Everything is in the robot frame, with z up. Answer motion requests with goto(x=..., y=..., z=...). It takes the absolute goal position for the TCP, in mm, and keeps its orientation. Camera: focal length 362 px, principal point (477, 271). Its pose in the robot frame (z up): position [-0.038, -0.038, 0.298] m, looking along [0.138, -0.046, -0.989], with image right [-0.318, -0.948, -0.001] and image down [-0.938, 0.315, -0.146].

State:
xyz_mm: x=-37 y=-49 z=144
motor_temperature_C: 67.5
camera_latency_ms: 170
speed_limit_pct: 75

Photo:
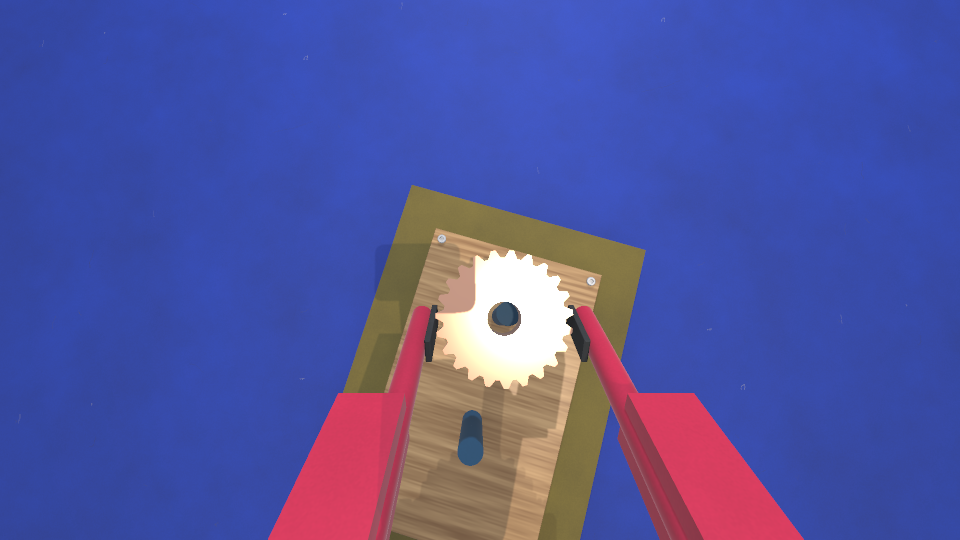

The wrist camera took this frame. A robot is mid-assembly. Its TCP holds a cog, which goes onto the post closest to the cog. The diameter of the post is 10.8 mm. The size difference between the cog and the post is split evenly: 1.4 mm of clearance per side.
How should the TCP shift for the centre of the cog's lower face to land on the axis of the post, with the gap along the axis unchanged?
goto(x=-37, y=-52, z=144)
